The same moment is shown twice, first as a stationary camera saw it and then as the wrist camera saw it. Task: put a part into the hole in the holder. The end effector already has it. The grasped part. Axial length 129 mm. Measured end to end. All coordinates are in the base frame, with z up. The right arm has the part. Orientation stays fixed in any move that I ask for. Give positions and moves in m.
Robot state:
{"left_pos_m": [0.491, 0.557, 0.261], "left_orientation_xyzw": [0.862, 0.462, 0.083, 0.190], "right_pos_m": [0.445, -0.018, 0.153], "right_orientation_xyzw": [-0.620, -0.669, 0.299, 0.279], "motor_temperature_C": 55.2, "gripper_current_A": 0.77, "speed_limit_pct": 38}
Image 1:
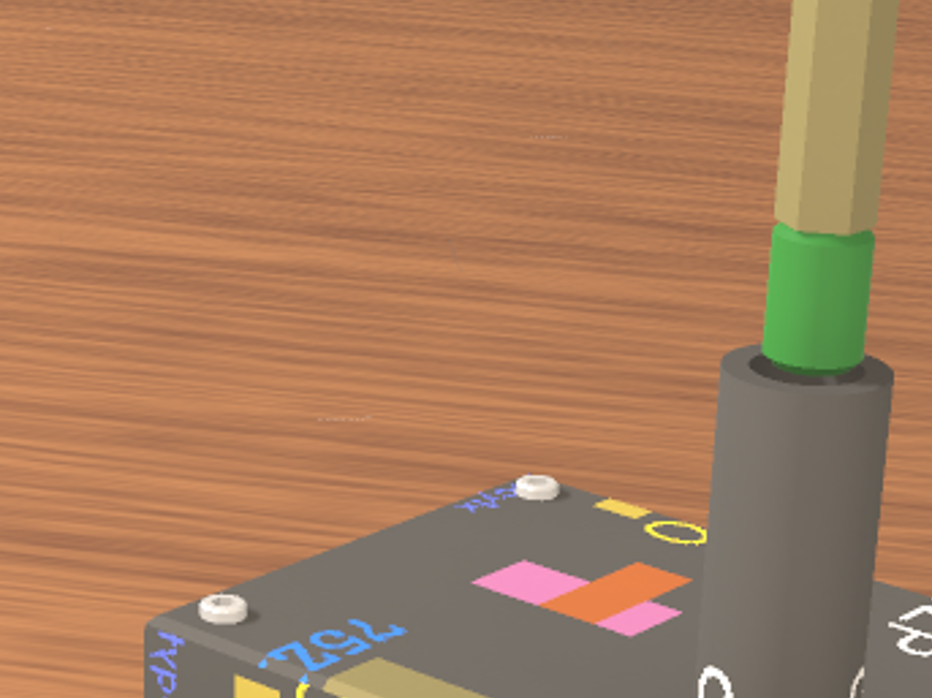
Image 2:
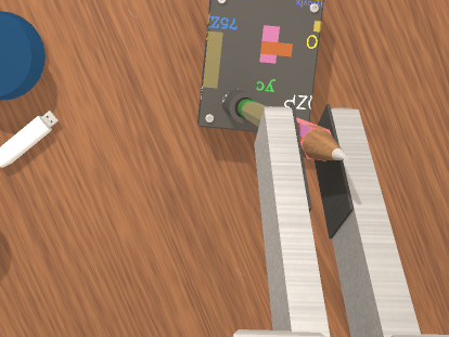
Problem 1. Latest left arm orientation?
[0.862, 0.462, 0.083, 0.190]

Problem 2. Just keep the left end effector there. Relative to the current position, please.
[0.000, 0.000, 0.000]
